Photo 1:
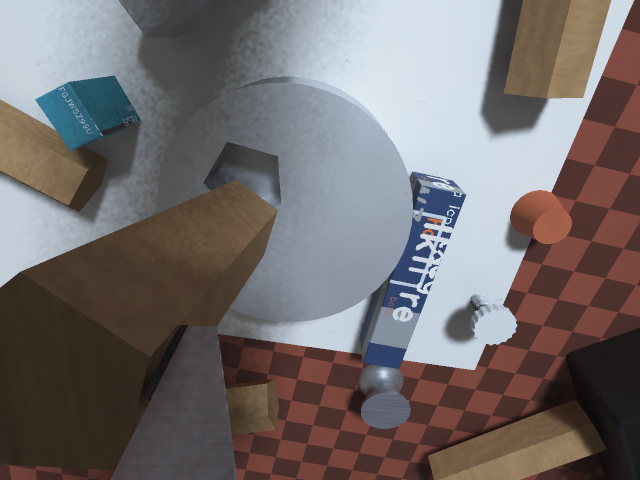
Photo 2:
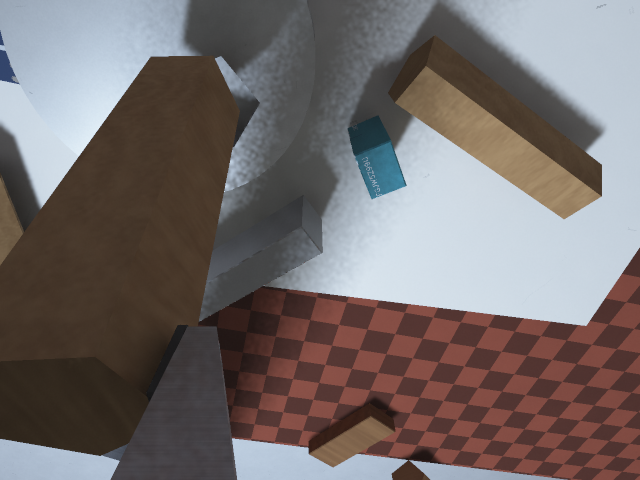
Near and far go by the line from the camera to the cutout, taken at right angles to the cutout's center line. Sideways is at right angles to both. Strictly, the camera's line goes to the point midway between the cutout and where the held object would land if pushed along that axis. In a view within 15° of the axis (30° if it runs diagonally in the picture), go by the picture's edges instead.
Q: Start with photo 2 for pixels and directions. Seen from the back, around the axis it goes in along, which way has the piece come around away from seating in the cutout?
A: Clockwise

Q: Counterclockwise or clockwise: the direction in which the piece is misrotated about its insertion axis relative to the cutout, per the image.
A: clockwise

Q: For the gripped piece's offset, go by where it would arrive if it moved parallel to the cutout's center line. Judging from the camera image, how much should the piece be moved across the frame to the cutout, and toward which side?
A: 1.2 mm toward the right

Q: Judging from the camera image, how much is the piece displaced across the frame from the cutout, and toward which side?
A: 1.2 mm toward the left

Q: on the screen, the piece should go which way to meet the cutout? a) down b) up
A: a

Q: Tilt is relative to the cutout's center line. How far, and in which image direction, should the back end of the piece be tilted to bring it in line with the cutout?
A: 2.6° to the left

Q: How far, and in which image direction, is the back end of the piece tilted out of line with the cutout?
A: 2.6° to the right

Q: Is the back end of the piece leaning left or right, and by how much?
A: Right, 2.6°

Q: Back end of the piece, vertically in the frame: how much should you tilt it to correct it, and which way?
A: 10.7°, up

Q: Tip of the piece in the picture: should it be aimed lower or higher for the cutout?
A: lower

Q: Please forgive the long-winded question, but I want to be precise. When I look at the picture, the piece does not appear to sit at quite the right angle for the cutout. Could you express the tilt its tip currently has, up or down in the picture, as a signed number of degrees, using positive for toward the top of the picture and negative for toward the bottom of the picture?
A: +10.7°
